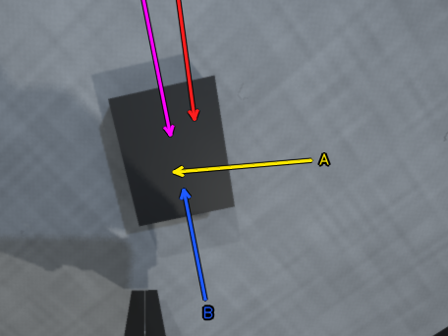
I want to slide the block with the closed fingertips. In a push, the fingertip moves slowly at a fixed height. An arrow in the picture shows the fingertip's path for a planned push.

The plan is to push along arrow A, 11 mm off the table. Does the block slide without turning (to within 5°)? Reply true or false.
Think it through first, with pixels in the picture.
The push goes from (311, 160) to (174, 172).
In the picture, it goes mostly left.
The center of mass is at (171, 150).
The push's line passes below the center of mass.
Pushing left, below the center of mass, turns it clockwise.
Answer: false
